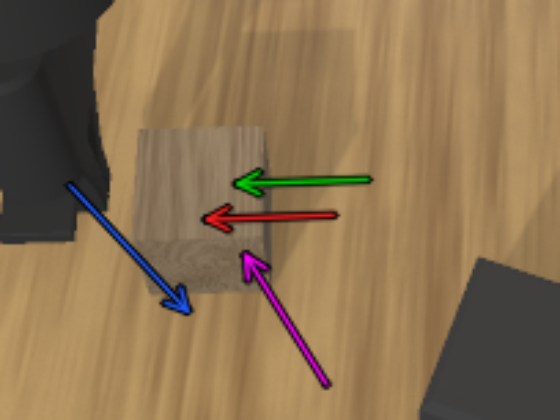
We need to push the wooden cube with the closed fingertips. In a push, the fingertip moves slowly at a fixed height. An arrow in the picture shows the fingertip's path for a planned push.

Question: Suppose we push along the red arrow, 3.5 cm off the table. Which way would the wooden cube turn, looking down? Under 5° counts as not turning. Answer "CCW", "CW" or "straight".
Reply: CW
